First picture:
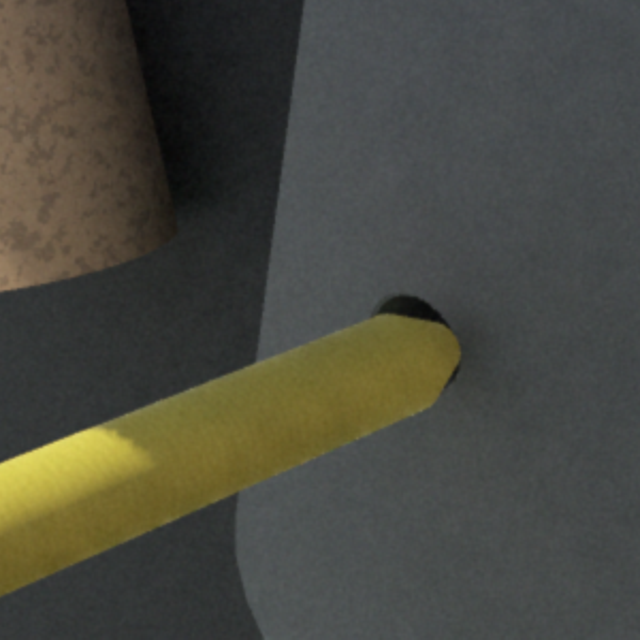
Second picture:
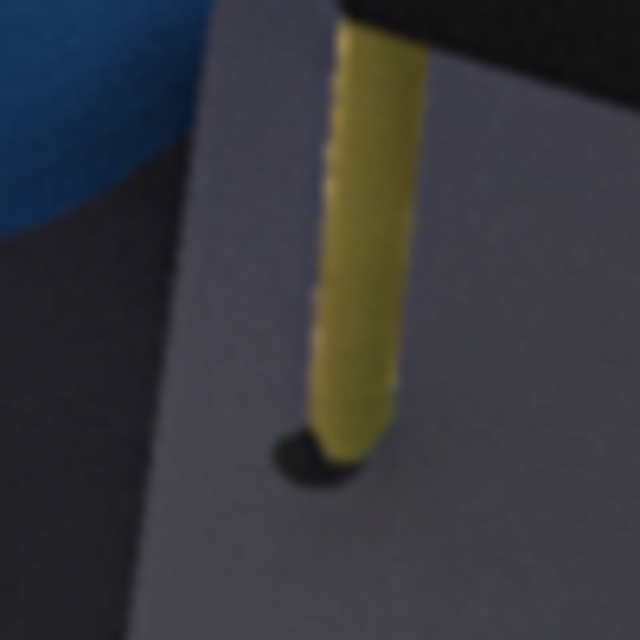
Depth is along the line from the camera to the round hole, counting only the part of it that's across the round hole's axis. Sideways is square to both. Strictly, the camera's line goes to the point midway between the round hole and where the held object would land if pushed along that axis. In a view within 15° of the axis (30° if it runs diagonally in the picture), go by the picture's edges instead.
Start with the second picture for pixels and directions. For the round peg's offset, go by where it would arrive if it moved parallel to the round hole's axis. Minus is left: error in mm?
1.6 mm

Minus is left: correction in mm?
-1.6 mm

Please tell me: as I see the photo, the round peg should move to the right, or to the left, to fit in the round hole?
To the left

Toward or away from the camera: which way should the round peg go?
Toward the camera
